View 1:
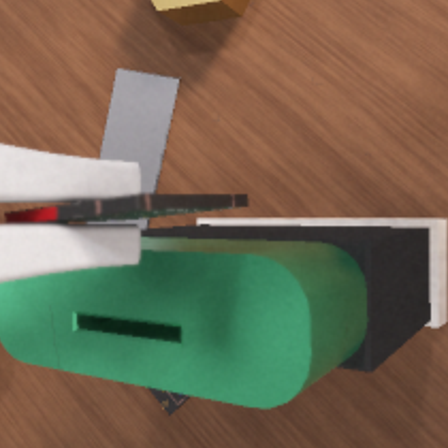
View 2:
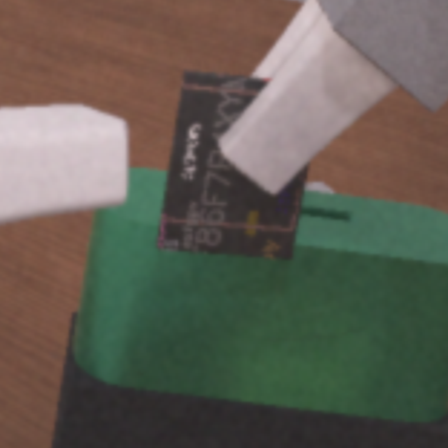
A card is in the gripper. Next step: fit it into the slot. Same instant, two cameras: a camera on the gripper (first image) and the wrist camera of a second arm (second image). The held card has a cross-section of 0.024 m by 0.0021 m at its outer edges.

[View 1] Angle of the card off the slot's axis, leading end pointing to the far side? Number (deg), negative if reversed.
0
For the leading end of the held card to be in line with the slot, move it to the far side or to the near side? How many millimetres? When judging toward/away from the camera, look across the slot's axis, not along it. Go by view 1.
19.0 mm to the far side
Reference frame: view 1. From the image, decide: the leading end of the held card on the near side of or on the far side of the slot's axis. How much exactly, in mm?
19.0 mm to the near side
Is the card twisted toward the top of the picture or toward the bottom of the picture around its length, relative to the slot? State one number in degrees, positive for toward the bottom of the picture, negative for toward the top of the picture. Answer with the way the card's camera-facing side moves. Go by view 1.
-6
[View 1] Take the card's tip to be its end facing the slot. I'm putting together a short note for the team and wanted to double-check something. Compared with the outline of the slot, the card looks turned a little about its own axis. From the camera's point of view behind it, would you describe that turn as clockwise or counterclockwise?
Counterclockwise
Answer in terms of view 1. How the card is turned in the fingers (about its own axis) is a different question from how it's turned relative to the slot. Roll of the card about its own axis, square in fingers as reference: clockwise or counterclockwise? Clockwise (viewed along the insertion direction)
counterclockwise
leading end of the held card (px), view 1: (187, 207)
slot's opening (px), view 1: (123, 328)
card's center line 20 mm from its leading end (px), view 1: (119, 209)
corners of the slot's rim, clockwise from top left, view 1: (74, 314), (178, 327), (178, 344), (75, 329)
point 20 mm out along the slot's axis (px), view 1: (50, 350)
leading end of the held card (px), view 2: (224, 252)
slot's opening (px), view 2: (287, 208)
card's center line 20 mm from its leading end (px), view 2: (242, 144)
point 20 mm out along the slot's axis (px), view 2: (306, 110)
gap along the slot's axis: 0.2 mm
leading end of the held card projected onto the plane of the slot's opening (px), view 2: (223, 253)
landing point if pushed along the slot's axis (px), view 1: (187, 207)
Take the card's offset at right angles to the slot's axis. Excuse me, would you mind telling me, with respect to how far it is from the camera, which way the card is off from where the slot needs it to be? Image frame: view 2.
Too near the camera
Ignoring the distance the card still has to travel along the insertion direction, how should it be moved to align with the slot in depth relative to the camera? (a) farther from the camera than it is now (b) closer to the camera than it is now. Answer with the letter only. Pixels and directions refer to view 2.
a
